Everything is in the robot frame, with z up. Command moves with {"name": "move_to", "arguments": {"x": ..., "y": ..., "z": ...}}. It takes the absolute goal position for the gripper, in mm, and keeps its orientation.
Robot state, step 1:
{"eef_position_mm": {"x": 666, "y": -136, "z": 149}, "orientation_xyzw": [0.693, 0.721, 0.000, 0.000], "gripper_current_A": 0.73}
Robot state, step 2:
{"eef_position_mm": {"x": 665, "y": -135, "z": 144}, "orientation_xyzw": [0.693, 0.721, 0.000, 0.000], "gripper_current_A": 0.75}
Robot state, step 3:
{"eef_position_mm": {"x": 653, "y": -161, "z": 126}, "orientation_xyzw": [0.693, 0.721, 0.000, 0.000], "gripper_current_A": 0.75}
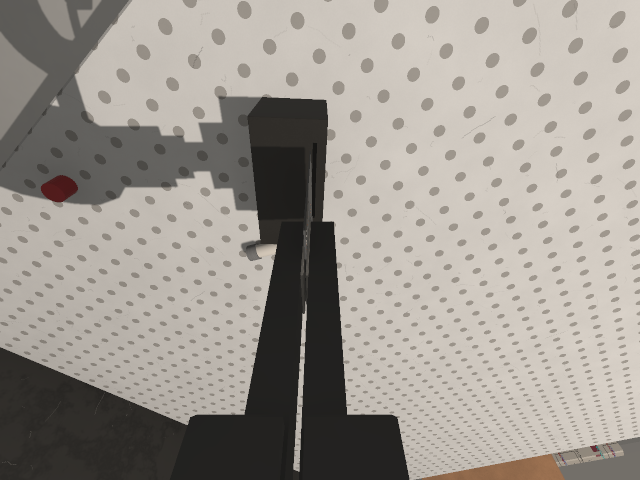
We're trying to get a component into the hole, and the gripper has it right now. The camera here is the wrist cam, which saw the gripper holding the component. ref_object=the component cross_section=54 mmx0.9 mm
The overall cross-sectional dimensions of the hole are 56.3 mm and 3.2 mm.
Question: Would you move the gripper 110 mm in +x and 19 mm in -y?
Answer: {"name": "move_to", "arguments": {"x": 763, "y": -180, "z": 126}}
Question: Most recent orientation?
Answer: [0.693, 0.721, 0.000, 0.000]
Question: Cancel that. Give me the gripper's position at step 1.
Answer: {"x": 666, "y": -136, "z": 149}
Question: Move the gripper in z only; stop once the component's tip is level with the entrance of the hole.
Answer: {"name": "move_to", "arguments": {"x": 653, "y": -161, "z": 119}}
